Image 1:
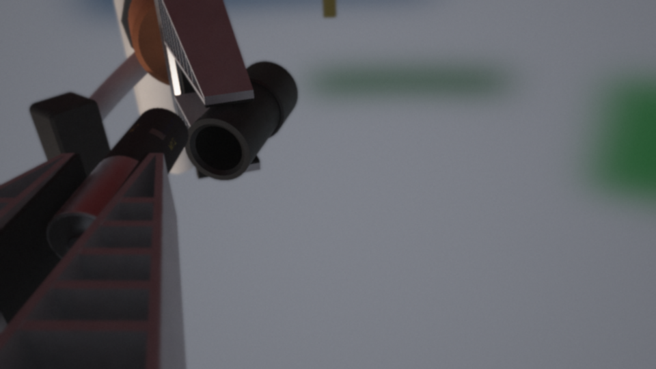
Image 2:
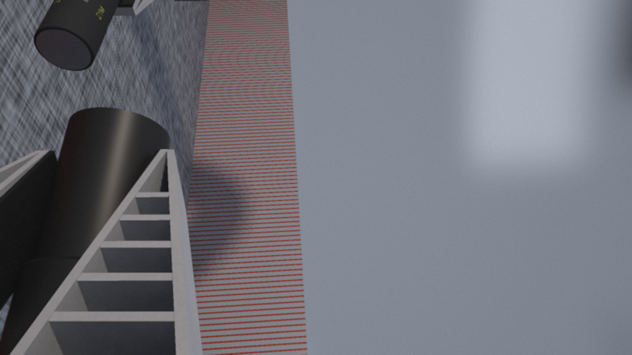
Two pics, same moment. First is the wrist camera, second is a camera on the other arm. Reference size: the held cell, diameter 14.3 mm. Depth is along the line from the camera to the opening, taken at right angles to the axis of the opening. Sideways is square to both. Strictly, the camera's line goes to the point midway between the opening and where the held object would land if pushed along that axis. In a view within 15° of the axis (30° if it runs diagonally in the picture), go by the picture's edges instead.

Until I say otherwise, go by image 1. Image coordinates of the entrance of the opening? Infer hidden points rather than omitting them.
(216, 150)
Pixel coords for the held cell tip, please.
(163, 131)
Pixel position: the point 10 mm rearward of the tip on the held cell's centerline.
(151, 147)
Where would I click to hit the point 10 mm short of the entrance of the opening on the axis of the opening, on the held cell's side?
(204, 164)
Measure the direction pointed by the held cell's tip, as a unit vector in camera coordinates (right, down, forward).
[0.02, -0.52, 0.85]
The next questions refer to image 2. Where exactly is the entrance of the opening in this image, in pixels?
(120, 133)
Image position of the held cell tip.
(63, 50)
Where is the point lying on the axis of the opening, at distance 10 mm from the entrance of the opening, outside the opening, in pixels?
(128, 99)
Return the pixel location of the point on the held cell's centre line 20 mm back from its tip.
(87, 3)
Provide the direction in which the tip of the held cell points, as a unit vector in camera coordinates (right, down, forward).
[-0.01, 0.81, -0.59]
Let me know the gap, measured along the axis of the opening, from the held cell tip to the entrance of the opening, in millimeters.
22 mm
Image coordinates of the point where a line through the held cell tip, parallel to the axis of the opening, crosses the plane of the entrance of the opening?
(42, 124)
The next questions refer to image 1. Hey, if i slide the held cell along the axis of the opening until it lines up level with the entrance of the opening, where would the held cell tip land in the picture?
(196, 101)
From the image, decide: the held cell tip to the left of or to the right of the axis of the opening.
left
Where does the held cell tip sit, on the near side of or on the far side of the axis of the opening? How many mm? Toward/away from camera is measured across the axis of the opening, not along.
near side, 8 mm
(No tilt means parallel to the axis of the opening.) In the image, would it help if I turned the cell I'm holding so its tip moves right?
Yes
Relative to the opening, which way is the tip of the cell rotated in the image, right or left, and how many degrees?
Left, 7 degrees
